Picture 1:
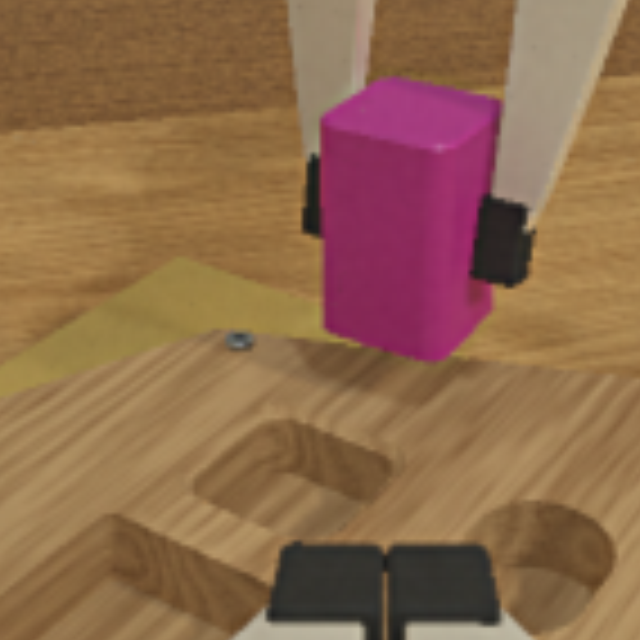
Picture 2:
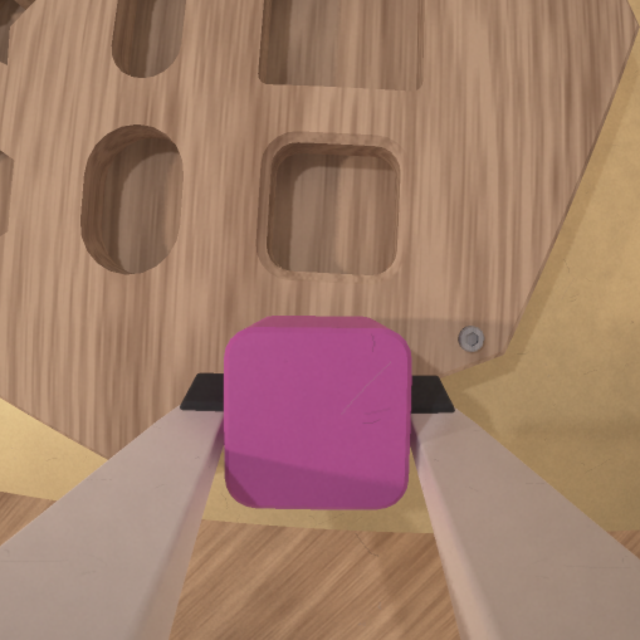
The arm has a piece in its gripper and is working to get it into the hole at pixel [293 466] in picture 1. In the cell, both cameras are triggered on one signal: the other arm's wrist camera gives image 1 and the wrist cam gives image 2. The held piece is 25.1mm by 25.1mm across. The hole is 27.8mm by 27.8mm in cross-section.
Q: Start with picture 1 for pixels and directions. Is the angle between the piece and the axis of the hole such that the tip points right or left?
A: right
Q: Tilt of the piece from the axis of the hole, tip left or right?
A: right
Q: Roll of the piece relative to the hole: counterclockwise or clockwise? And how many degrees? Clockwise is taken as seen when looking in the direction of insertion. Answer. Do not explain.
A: counterclockwise, 3 degrees
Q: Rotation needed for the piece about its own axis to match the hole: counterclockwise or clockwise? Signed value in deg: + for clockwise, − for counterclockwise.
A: 3
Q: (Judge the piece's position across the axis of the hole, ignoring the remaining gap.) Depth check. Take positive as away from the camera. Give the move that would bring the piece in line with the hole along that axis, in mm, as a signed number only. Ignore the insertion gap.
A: -29.4
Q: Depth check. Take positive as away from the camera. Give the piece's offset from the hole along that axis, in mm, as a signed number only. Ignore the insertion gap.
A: +29.4
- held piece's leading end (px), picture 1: [408, 319]
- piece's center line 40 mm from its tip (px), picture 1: [414, 111]
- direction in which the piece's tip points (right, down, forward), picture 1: [-0.02, 0.86, 0.51]
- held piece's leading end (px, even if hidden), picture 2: [317, 381]
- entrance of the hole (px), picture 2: [333, 206]
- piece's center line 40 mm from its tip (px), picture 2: [317, 421]
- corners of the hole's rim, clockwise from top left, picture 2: [271, 139], [402, 145], [396, 276], [263, 269]
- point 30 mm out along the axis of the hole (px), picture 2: [332, 185]
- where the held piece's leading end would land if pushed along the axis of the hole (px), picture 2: [319, 373]
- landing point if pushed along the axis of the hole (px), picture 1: [404, 375]
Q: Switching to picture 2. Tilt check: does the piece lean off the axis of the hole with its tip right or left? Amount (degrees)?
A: left, 2 degrees
